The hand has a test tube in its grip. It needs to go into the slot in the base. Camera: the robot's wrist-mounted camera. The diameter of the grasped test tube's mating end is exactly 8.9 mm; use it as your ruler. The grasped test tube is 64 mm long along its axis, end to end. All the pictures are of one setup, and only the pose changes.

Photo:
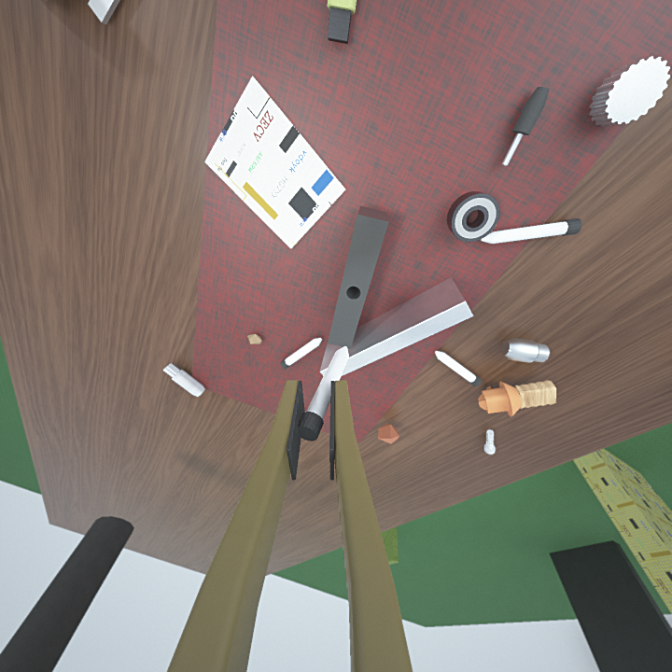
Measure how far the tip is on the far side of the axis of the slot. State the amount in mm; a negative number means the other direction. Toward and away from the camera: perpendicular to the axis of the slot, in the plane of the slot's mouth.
9.0

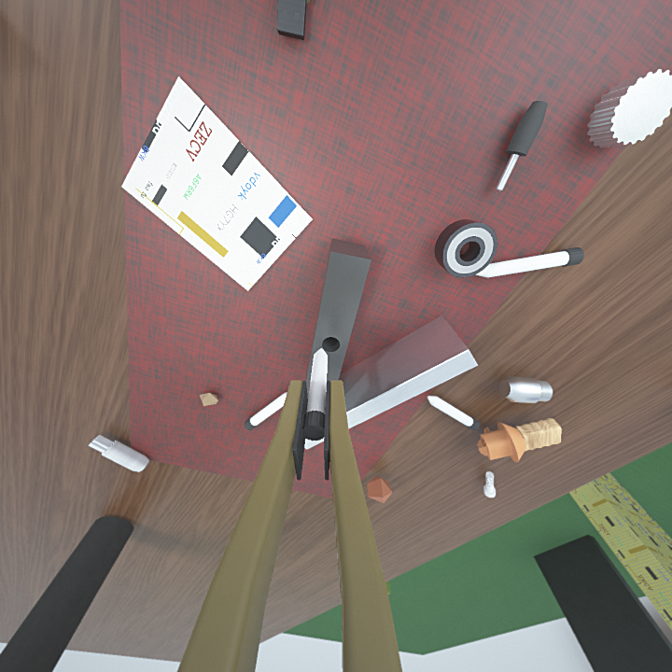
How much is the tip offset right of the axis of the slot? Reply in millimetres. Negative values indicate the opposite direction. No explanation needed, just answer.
-6.1
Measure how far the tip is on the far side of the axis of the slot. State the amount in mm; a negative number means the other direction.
4.3

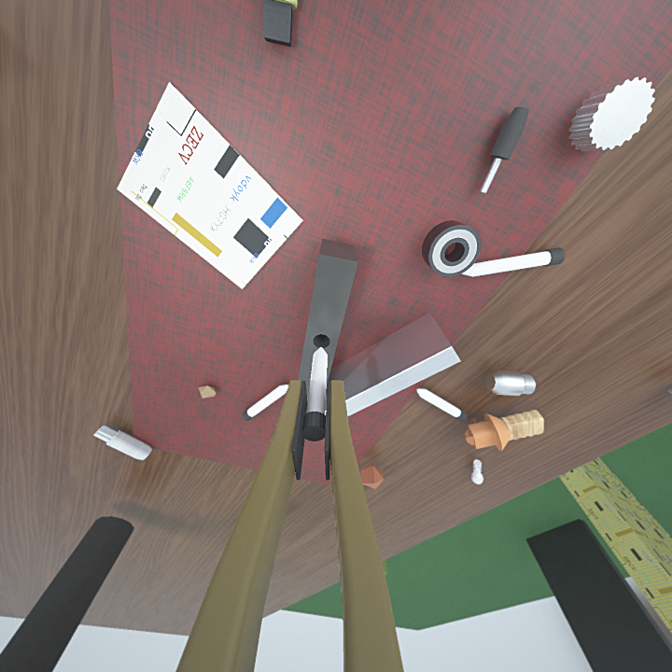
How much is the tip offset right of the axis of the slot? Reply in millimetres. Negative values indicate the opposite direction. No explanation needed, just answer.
0.0
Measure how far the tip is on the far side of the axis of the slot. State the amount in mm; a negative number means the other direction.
0.0

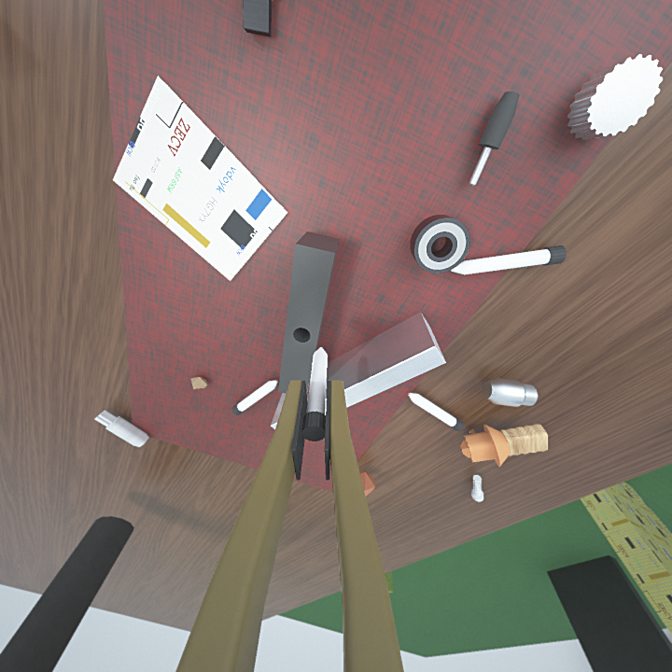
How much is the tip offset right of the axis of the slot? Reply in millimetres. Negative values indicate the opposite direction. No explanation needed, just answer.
14.6
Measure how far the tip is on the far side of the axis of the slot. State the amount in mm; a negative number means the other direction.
1.2

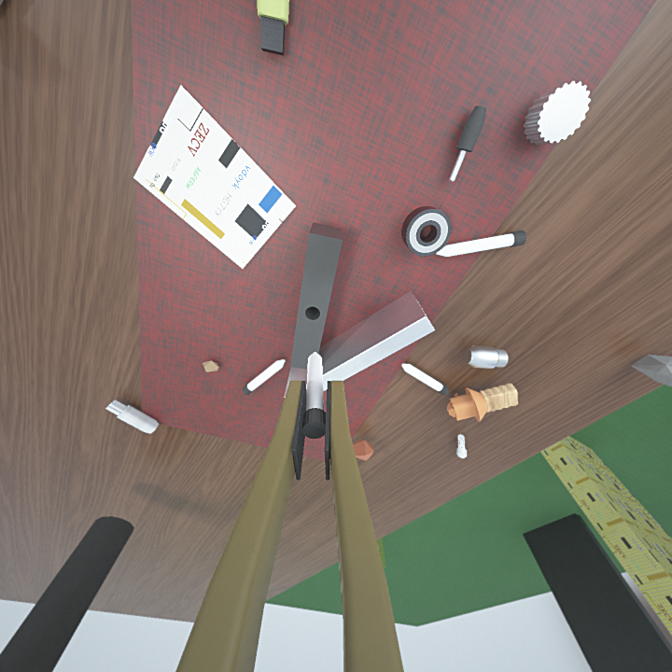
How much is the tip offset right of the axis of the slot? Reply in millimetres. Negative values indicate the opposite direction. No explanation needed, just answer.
5.4
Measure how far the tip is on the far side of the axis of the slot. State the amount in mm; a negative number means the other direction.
7.7

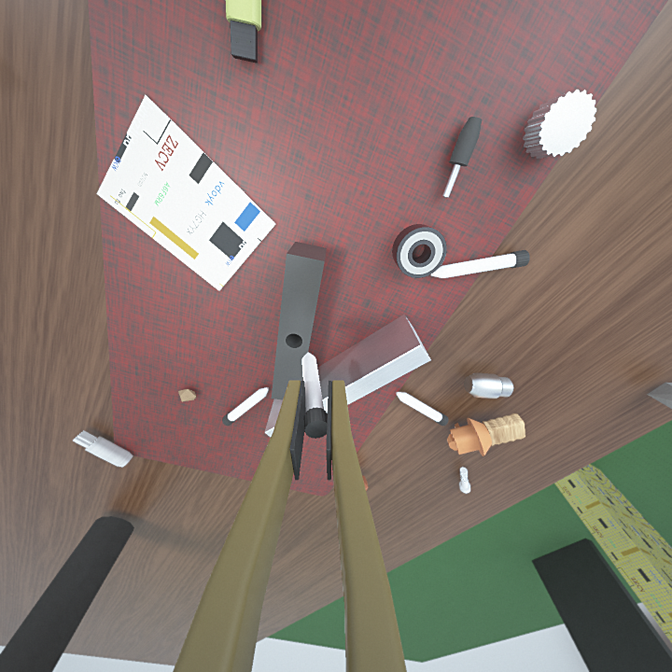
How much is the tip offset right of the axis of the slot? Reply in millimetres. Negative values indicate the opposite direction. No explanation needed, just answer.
11.1
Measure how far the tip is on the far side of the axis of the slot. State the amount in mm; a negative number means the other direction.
0.6

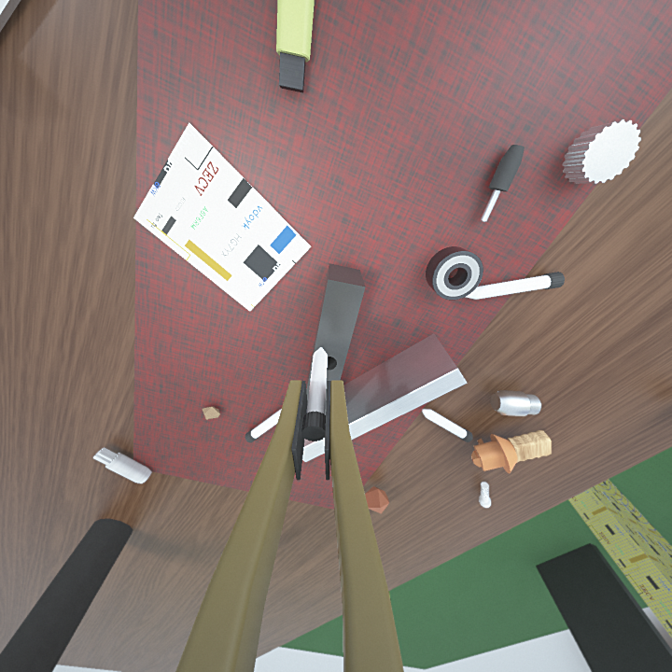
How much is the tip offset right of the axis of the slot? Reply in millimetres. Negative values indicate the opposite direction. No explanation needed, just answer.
-5.7
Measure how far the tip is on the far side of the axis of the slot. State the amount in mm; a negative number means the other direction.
-13.0

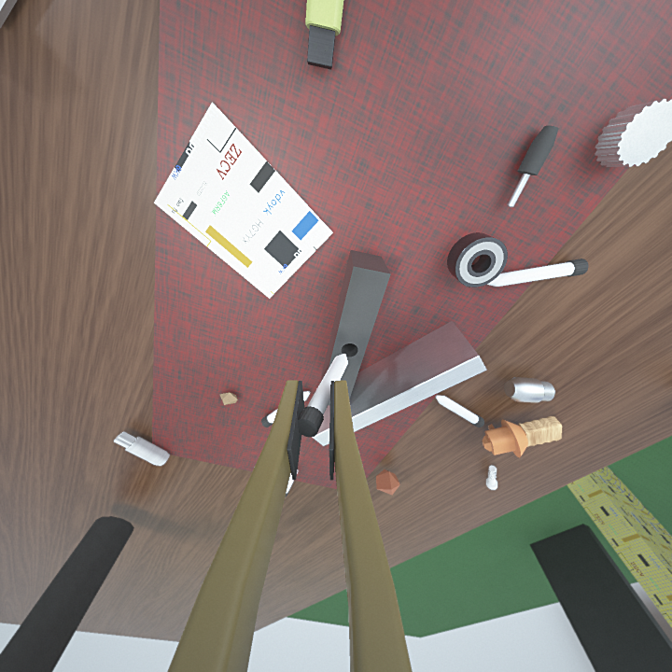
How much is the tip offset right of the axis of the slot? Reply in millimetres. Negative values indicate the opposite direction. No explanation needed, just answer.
-3.7
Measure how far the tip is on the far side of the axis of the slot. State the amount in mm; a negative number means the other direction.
-3.4
